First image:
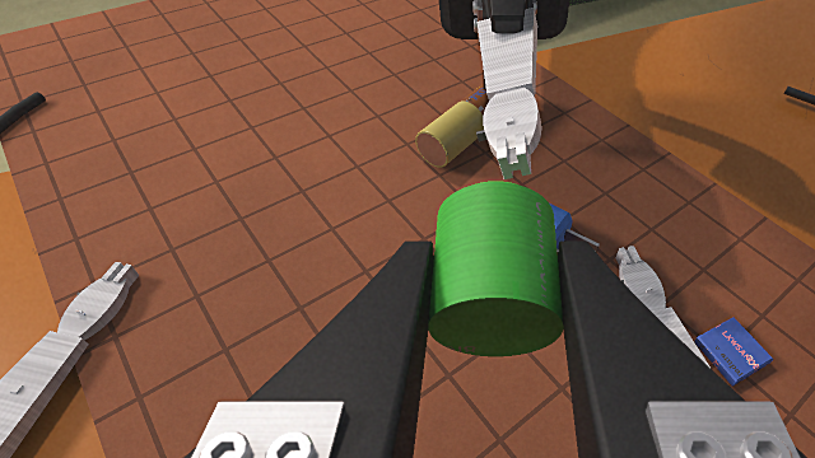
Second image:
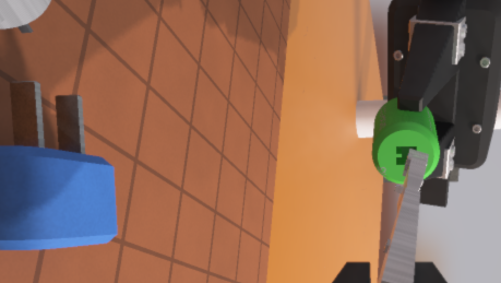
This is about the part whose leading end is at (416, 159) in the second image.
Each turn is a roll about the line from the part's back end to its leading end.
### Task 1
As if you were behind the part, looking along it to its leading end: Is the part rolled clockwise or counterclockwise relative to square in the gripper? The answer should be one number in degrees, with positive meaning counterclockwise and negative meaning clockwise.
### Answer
-15

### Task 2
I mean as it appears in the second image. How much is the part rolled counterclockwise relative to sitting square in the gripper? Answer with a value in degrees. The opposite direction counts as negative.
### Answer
-15

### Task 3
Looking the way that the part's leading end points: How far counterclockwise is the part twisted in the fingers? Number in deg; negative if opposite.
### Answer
-15

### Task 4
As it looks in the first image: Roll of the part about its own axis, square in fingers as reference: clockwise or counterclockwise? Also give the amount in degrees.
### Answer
15° counterclockwise

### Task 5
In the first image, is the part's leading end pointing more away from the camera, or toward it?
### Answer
toward
